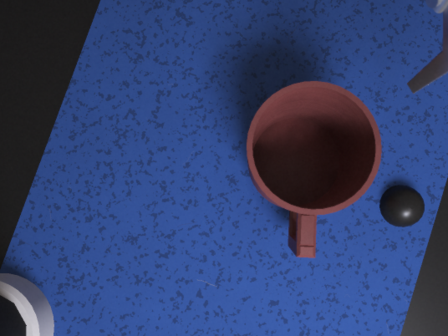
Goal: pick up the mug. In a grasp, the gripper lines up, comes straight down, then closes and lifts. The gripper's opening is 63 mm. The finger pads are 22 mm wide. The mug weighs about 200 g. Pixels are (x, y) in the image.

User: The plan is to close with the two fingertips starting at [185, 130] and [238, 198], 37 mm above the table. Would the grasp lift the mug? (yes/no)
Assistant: no
